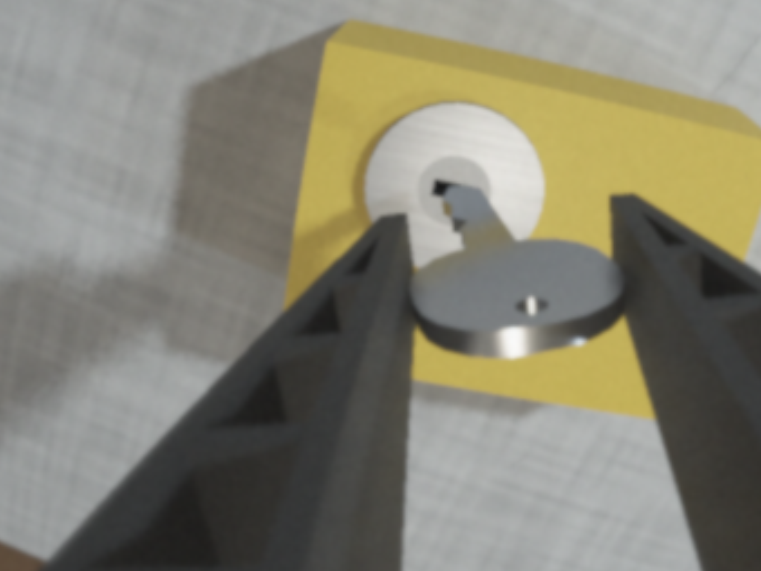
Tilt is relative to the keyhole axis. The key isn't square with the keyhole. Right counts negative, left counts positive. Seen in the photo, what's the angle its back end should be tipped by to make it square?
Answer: 11°
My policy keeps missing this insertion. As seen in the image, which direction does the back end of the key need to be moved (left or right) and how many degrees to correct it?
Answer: Left, 11 degrees
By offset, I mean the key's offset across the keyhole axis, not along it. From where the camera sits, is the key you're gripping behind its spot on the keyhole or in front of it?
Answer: In front
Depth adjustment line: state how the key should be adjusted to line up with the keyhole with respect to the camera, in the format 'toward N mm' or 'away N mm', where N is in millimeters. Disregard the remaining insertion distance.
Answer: away 2.5 mm
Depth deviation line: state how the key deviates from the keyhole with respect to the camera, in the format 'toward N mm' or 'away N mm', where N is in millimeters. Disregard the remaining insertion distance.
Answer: toward 2.5 mm
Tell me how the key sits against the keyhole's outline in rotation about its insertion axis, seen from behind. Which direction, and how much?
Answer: Counterclockwise, 17 degrees
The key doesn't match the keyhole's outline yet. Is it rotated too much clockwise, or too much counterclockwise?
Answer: It's rotated too much counterclockwise.
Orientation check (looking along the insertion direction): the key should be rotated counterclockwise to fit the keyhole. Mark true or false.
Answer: False
